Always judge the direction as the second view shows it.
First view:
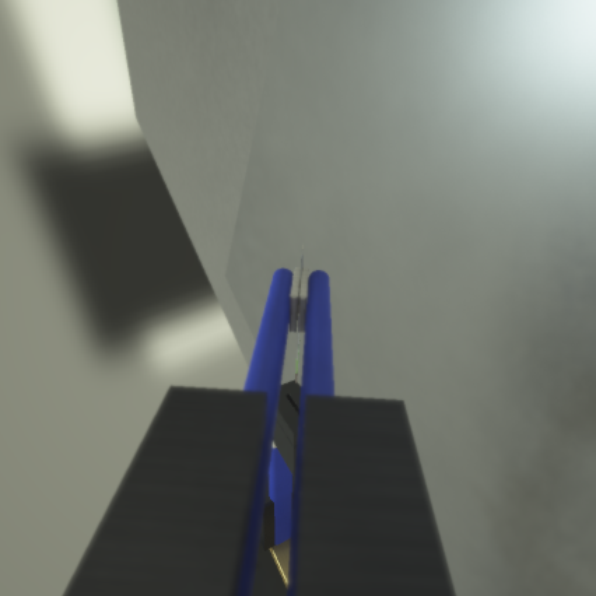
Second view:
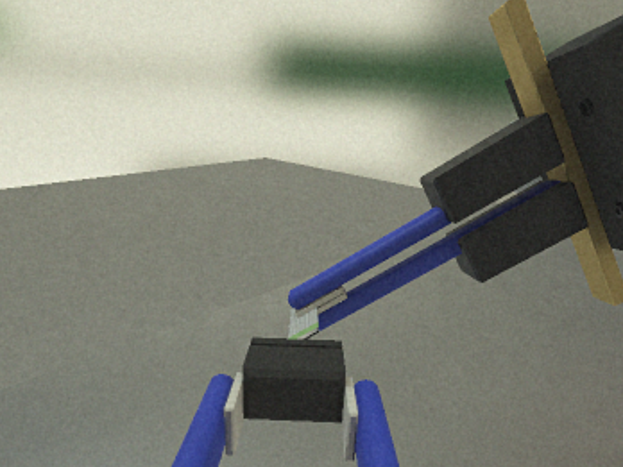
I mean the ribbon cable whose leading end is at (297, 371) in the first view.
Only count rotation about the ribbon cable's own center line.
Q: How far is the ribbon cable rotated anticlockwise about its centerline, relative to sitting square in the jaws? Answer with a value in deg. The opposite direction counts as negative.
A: 0.0
